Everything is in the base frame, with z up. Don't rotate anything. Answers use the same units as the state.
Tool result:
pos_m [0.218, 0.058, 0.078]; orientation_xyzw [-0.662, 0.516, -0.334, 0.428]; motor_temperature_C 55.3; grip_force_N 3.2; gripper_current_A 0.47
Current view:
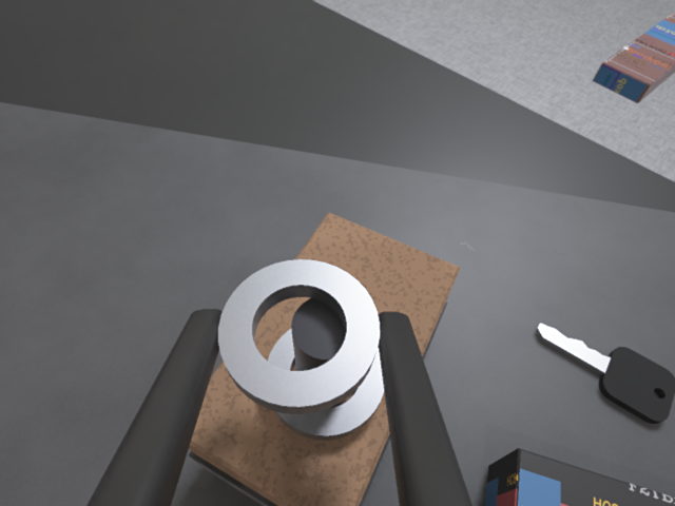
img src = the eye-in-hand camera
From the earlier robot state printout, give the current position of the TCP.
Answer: [0.218, 0.058, 0.078]
